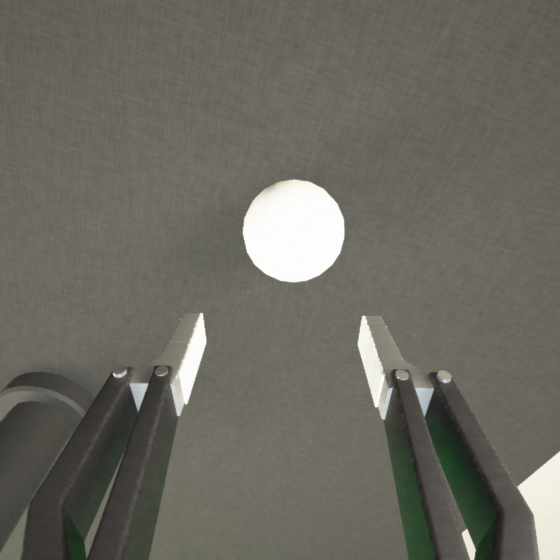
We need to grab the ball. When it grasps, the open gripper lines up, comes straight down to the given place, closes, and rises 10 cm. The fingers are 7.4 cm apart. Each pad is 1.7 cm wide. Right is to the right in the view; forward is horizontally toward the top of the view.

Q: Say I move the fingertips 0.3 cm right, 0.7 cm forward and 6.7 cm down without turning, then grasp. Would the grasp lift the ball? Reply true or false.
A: true

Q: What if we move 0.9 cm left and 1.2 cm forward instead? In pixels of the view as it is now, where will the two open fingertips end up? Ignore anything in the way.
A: (183, 308) and (344, 310)

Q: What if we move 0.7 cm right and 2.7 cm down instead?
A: (227, 297) and (362, 299)
